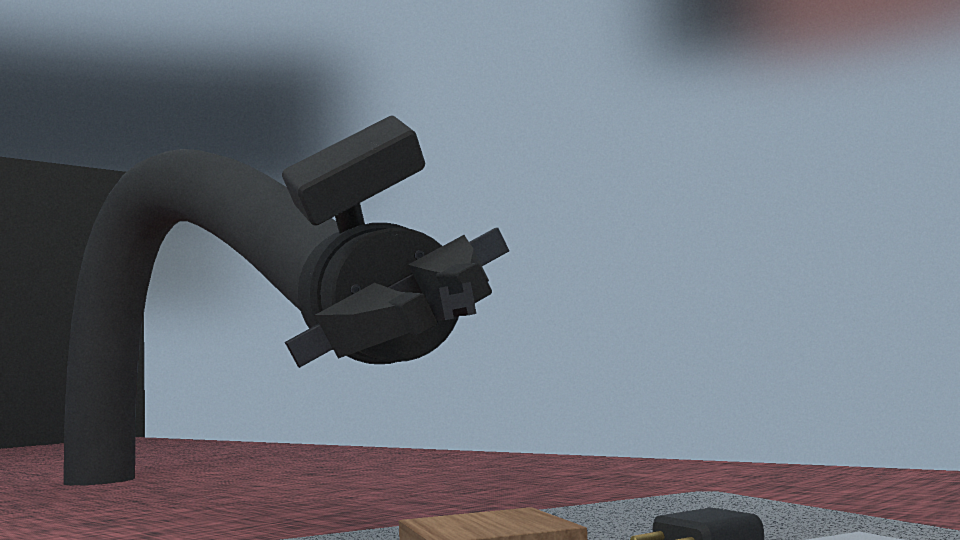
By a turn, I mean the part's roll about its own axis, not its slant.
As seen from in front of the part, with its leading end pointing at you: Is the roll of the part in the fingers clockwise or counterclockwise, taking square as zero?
clockwise
